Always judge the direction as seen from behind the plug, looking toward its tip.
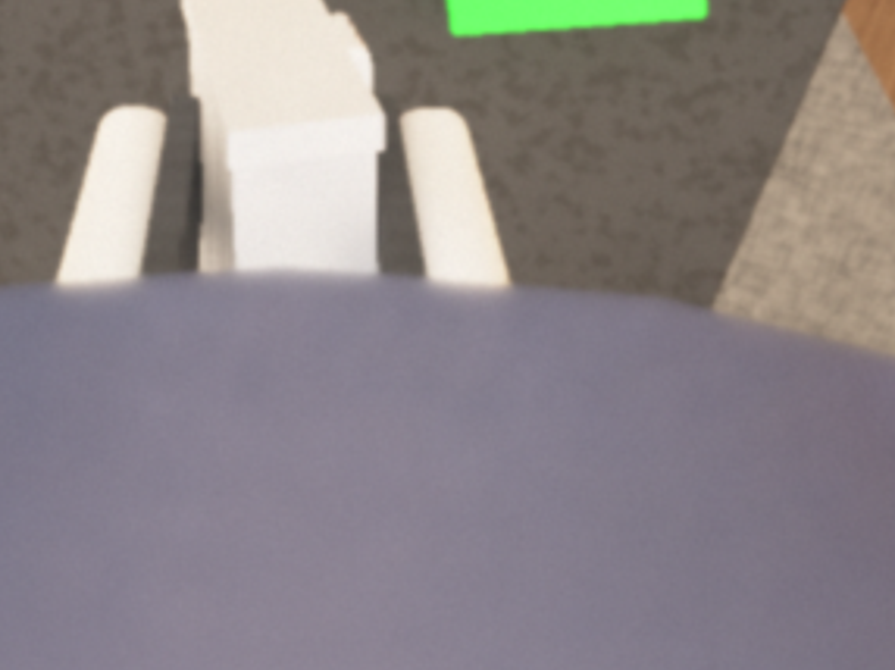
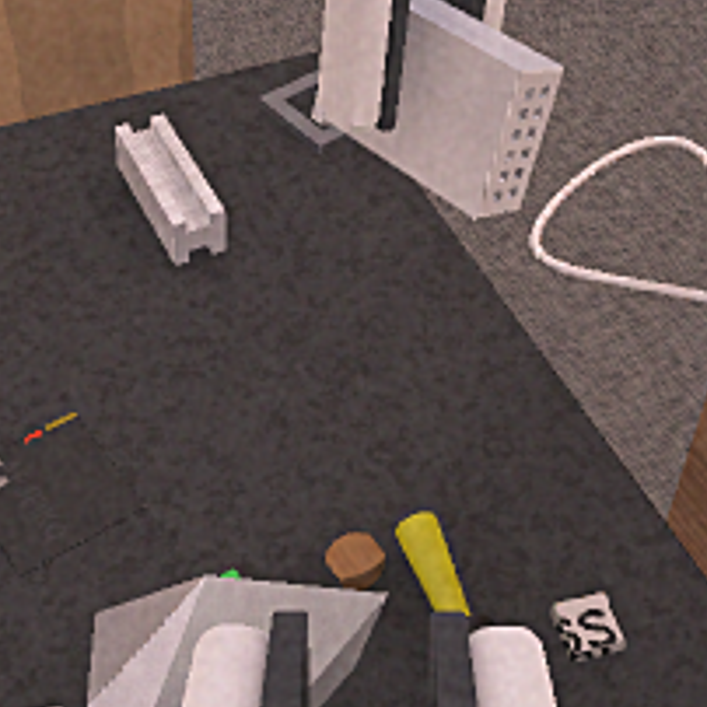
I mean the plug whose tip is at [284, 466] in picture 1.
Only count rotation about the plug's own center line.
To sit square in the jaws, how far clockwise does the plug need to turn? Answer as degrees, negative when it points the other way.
+11

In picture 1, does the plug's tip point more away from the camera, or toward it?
away

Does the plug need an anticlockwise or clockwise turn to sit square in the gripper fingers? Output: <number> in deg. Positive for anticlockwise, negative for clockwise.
-11
